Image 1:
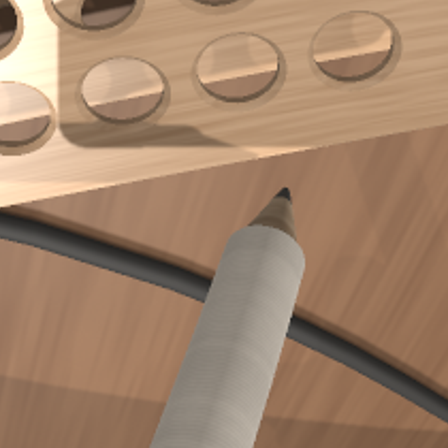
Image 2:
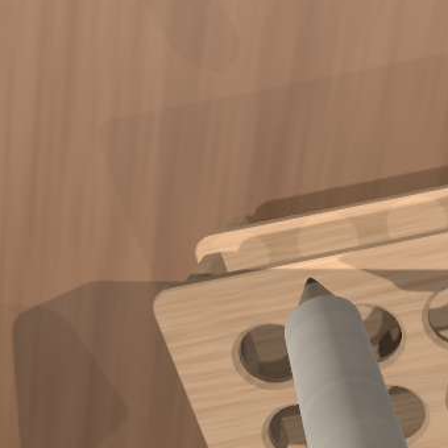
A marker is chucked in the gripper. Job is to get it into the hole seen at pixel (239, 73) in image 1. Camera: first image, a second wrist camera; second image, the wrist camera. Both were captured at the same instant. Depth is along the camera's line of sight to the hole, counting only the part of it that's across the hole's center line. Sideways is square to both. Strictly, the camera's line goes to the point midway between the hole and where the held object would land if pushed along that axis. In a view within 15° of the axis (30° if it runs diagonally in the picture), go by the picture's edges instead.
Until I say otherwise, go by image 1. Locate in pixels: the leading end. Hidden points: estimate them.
(285, 190)
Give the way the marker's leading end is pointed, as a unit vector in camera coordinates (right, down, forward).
[0.37, -0.66, 0.65]
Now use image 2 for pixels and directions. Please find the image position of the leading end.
(310, 280)
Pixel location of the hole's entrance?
(366, 337)
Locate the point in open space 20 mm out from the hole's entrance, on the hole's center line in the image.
(345, 404)
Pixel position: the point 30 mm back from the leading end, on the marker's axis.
(339, 385)
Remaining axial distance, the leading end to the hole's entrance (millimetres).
7.8 mm
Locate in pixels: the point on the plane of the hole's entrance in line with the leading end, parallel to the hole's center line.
(320, 259)
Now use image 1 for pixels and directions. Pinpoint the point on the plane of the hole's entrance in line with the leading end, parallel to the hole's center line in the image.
(278, 156)
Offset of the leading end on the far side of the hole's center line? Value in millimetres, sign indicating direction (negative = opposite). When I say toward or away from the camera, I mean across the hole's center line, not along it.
16.3
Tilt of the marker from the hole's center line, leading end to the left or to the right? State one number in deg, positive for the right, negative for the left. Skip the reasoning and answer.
18
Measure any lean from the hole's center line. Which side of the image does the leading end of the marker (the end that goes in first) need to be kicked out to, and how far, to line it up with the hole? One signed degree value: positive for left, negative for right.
18°
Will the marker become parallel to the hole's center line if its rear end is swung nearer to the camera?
no
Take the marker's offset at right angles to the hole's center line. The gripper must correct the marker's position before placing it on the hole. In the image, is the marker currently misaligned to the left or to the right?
To the right
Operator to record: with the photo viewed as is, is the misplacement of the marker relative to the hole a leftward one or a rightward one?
Rightward
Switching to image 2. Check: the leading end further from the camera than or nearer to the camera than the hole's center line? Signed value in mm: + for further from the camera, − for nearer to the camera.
-11.5
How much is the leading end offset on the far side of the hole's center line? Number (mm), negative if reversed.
-11.5
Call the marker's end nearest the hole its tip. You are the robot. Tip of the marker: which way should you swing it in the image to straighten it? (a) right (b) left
a
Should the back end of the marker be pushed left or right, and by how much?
Left, 19°
